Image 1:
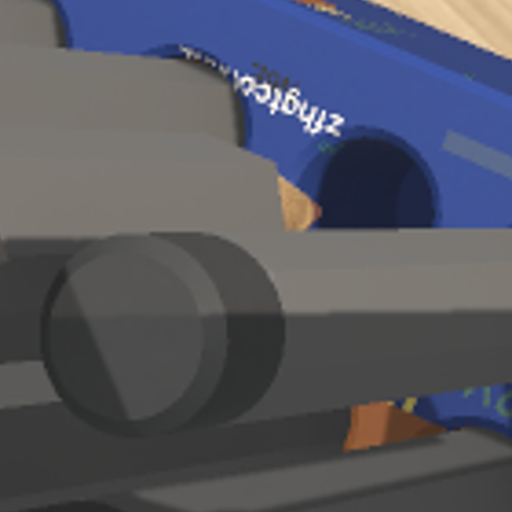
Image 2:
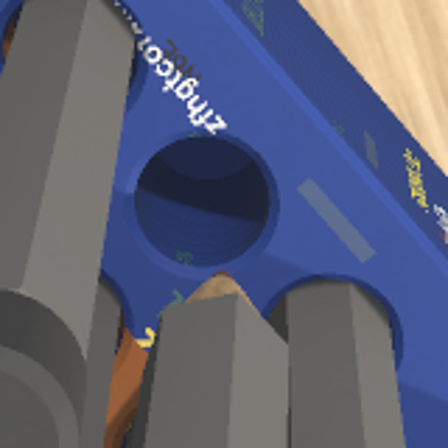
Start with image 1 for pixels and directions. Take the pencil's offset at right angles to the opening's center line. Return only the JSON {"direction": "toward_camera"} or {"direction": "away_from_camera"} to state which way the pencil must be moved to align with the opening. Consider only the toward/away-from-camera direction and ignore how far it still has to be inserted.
{"direction": "away_from_camera"}
